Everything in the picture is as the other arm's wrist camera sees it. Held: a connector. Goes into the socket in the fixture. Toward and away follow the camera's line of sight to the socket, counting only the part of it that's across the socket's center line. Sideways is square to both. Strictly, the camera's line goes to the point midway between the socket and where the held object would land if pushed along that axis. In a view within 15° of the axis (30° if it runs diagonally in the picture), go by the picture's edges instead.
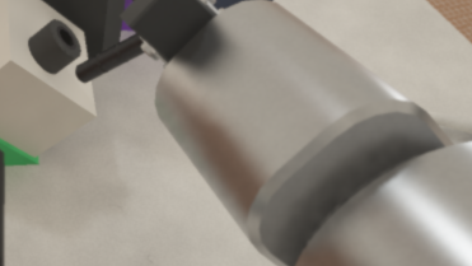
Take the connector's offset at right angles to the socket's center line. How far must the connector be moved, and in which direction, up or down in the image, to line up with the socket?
12 mm up
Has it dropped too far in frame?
Yes
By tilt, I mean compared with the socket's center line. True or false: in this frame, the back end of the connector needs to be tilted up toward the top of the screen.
True
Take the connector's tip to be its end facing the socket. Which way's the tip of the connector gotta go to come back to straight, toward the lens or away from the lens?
Toward
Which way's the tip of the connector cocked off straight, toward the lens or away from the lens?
Away
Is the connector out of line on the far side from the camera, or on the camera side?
On the camera side, 23 mm.
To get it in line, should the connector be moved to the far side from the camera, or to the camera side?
To the far side from the camera, 23 mm.
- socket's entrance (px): (66, 37)
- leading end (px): (79, 75)
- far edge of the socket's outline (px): (69, 35)
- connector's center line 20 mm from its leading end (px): (131, 47)
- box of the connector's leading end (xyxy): [75, 68, 84, 81]
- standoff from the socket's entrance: 7 mm
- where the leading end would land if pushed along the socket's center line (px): (64, 86)
